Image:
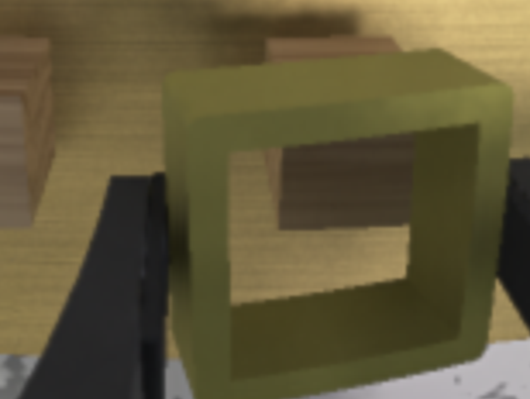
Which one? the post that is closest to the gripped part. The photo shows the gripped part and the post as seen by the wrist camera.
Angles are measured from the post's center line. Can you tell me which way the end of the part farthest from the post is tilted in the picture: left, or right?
Right

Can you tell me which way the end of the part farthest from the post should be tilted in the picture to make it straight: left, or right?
Left

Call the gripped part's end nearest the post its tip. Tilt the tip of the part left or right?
Right

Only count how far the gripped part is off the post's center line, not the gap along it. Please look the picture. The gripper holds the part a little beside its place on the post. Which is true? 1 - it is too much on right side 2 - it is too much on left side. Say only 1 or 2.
2

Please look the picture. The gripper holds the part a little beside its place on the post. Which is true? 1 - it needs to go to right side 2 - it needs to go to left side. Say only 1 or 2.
1

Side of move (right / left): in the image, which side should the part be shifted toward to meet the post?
Right
